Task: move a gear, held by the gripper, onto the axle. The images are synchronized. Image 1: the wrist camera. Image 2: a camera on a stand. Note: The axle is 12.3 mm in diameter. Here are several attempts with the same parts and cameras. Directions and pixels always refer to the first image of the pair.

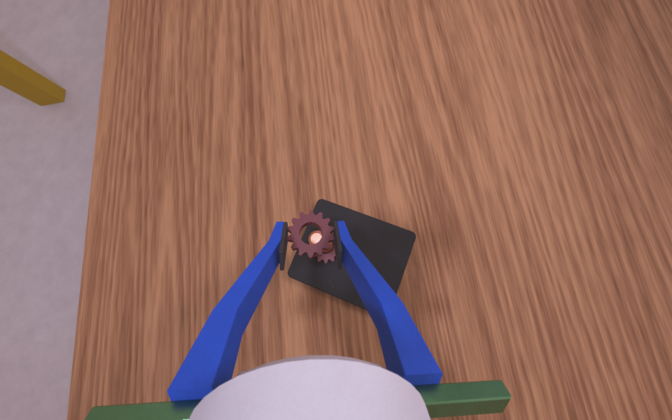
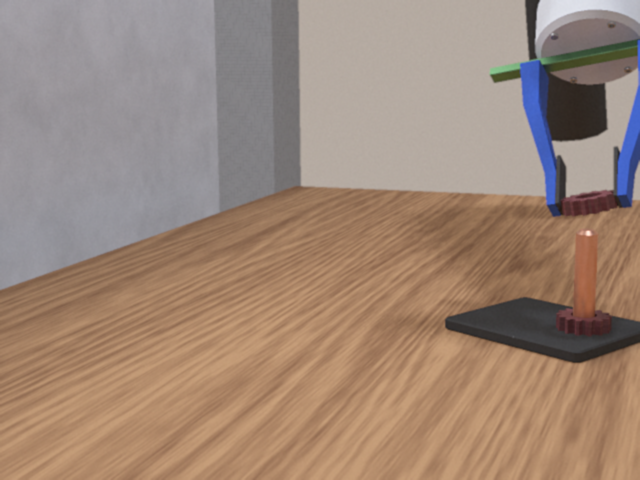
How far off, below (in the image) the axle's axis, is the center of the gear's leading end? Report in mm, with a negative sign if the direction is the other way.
-1
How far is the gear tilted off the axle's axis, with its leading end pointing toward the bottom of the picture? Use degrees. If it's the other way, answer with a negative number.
2.8
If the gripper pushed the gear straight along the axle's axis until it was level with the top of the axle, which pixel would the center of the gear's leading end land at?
(313, 237)

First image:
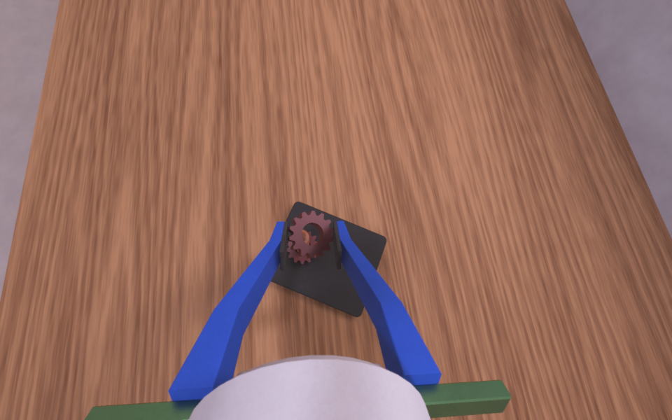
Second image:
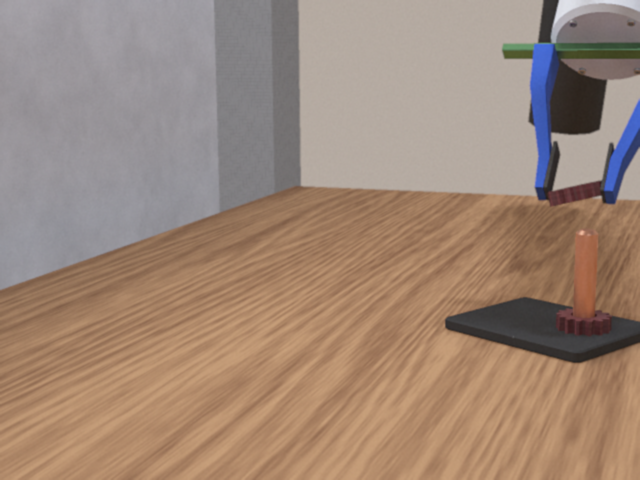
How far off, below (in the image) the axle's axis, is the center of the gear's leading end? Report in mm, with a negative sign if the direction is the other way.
1
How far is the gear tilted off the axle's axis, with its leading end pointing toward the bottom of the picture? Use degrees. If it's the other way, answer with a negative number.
-5.1
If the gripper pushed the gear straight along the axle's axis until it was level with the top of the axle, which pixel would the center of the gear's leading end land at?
(309, 239)
